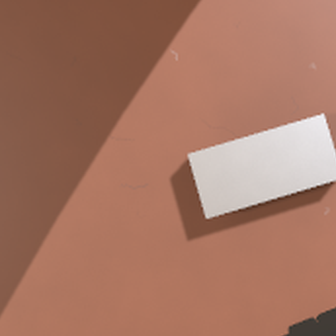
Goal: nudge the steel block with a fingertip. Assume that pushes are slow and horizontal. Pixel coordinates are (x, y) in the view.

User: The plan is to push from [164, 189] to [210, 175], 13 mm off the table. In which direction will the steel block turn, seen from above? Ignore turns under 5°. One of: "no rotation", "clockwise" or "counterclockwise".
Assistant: no rotation
